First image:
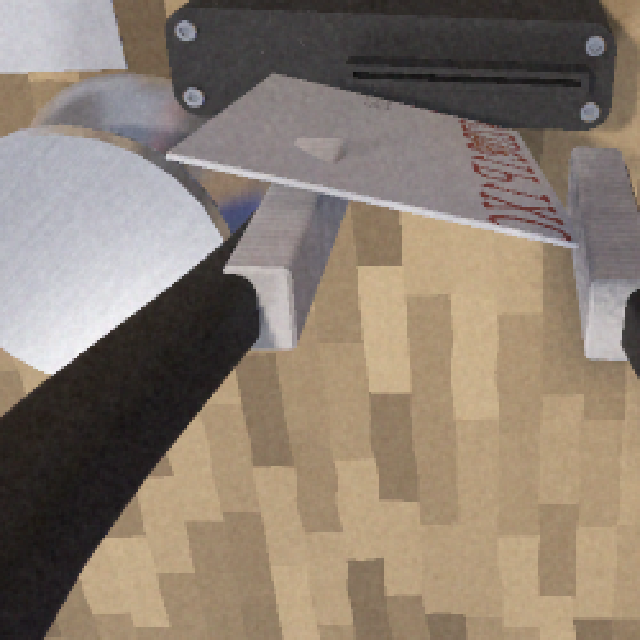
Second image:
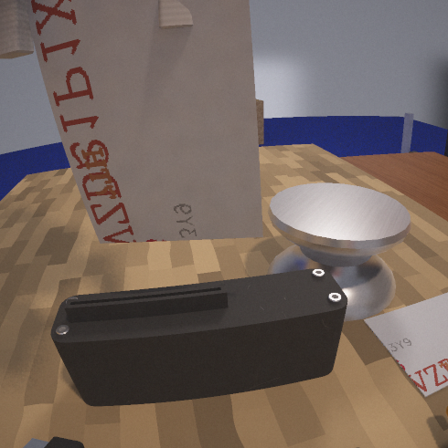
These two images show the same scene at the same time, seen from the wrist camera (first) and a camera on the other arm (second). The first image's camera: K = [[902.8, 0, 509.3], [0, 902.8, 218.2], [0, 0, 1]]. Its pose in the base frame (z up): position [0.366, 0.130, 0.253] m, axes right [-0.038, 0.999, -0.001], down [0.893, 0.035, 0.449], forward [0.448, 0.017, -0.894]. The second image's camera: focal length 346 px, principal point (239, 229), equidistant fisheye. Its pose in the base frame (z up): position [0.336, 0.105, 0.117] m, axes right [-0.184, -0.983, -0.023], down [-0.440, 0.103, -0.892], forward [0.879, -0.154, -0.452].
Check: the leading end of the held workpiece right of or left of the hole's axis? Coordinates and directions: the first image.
left
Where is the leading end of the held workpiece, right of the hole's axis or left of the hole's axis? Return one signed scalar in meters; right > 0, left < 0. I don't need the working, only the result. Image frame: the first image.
-0.014
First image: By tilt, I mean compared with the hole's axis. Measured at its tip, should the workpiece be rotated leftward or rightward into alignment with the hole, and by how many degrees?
Rightward, 3°
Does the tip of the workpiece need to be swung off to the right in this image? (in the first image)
Yes.
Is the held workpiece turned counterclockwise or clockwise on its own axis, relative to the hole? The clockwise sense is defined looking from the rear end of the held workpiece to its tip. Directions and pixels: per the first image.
clockwise
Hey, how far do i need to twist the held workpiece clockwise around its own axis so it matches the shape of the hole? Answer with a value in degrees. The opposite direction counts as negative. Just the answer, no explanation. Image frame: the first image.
-13
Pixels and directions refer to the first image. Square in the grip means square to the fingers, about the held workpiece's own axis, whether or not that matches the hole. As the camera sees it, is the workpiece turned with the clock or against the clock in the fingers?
with
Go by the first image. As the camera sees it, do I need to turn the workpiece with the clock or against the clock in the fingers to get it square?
against
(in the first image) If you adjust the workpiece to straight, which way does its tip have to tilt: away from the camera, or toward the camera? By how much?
Toward the camera, 12 degrees
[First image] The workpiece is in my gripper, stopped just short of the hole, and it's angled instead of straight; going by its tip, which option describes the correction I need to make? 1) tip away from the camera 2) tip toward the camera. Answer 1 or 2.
2
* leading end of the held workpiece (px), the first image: (397, 104)
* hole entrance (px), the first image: (467, 79)
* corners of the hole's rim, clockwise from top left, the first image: (355, 71), (578, 80), (578, 86), (355, 78)
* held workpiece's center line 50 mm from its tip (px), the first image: (391, 148)
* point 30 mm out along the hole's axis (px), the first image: (461, 123)
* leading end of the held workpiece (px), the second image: (177, 240)
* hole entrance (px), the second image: (143, 297)
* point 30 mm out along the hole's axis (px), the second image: (128, 219)
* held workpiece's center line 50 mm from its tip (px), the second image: (142, 83)
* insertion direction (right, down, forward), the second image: [0.02, 0.89, 0.45]
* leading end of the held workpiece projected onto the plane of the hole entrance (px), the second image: (184, 293)
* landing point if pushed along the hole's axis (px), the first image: (407, 74)
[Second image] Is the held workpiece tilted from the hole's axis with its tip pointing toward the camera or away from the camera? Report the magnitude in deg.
away, 11°
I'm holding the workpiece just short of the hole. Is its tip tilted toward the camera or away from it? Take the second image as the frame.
Away from the camera.
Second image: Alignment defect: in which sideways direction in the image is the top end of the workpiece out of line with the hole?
Left
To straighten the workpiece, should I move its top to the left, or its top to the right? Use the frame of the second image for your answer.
Top to the right
